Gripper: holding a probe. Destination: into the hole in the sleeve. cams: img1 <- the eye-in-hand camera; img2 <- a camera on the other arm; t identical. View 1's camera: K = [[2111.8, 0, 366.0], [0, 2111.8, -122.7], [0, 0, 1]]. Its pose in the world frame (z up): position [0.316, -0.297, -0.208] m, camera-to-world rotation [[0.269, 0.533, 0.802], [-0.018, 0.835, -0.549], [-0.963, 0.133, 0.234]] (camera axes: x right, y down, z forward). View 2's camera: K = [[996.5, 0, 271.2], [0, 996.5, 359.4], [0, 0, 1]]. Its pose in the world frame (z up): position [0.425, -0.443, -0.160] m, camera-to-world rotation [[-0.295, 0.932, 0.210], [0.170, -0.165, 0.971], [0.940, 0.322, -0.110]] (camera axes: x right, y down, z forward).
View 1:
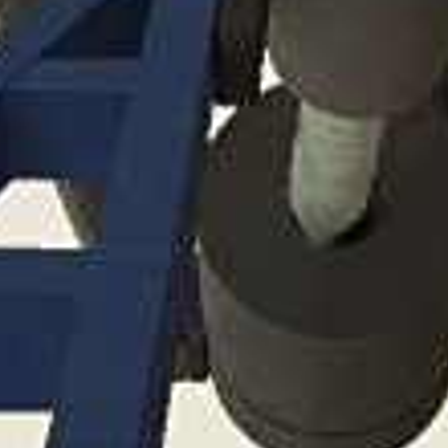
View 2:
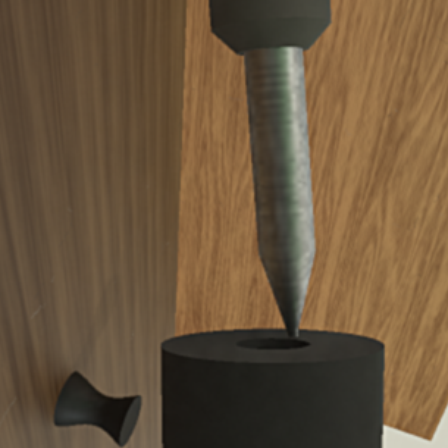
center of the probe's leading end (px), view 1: (318, 245)
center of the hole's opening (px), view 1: (338, 199)
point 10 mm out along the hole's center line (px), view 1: (341, 133)
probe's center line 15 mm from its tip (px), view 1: (338, 139)
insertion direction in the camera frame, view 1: [-0.03, 0.55, 0.84]
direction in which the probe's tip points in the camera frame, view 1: [-0.10, 0.57, 0.81]
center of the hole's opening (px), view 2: (272, 343)
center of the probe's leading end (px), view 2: (292, 336)
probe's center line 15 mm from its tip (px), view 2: (281, 169)
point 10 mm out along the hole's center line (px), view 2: (273, 229)
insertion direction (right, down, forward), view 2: [0.00, 0.99, 0.17]
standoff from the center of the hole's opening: 0.02 cm
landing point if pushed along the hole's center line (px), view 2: (292, 338)
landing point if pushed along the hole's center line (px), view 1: (318, 246)

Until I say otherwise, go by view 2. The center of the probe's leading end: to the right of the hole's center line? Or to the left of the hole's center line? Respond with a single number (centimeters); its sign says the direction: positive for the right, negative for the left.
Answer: 0.18

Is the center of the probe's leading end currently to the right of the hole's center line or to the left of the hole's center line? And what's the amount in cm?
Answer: 0.18 cm right

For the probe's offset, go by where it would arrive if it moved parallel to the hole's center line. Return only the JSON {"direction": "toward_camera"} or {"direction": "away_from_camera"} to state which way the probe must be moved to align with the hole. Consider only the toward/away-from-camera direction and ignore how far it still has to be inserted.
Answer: {"direction": "toward_camera"}

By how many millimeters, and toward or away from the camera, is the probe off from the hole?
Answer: 3.2 mm away from the camera.

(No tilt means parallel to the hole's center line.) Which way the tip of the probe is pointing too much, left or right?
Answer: It points too much to the right.

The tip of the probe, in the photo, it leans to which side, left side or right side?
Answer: right
